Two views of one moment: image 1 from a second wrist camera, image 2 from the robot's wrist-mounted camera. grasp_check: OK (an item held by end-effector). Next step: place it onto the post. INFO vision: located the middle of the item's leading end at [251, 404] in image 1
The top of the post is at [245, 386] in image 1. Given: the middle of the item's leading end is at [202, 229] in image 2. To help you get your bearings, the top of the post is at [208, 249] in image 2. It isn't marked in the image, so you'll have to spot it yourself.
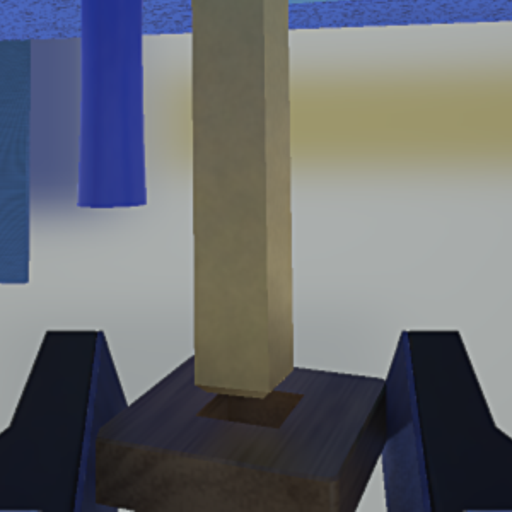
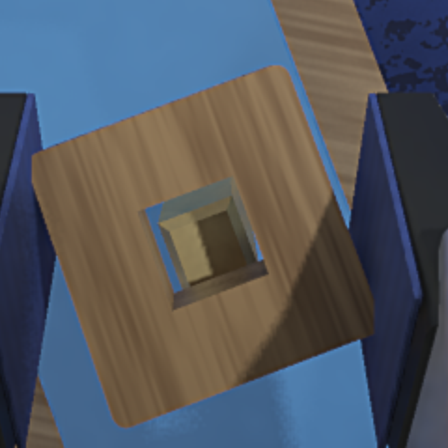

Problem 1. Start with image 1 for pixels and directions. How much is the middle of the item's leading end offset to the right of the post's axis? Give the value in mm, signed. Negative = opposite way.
1
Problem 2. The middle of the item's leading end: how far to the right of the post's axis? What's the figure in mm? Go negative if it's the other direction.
1
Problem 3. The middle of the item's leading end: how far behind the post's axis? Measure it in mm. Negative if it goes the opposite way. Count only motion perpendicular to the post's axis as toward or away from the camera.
3
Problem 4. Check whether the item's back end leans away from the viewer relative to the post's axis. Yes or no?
Yes
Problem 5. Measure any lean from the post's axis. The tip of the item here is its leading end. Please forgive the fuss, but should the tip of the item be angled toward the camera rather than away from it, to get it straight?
No
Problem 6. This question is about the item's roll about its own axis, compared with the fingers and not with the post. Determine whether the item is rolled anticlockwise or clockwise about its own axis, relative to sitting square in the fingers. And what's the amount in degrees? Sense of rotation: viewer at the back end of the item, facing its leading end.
Anticlockwise, 20°
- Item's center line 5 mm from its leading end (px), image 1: [251, 451]
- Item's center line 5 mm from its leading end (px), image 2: [202, 239]
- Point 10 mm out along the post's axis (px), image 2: [208, 281]
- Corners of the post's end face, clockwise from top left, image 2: [169, 231], [226, 210], [248, 267], [191, 289]
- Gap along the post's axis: 3 mm
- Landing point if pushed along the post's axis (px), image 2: [203, 222]
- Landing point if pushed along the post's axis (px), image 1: [251, 378]
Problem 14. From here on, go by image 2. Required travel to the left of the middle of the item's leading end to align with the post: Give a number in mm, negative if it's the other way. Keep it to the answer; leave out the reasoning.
-1
